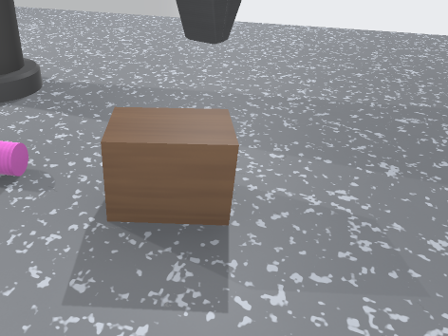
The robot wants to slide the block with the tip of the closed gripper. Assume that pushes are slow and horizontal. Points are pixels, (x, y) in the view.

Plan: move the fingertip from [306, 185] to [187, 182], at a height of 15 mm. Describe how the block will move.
It slides, and turns clockwise by about 25° (seen from above).
